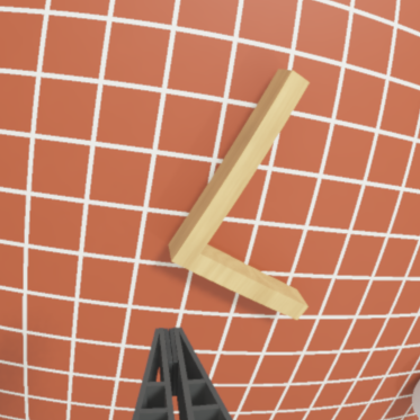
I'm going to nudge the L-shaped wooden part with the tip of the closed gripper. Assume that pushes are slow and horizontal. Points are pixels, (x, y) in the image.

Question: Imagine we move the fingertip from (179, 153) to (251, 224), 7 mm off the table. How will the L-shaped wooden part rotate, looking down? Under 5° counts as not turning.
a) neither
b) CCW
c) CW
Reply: a
